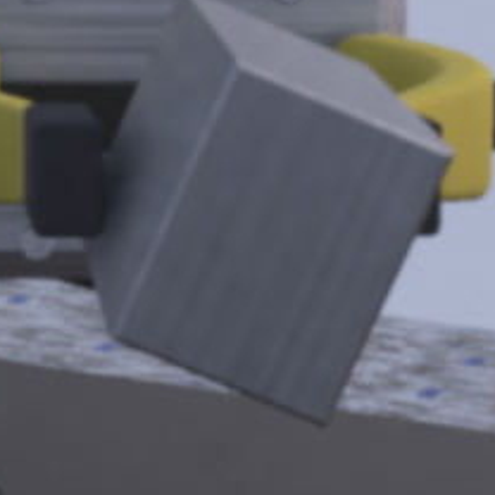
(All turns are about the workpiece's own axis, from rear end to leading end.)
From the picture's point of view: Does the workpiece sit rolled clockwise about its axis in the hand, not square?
yes
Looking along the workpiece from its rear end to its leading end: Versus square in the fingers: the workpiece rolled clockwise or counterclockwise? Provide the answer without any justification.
counterclockwise
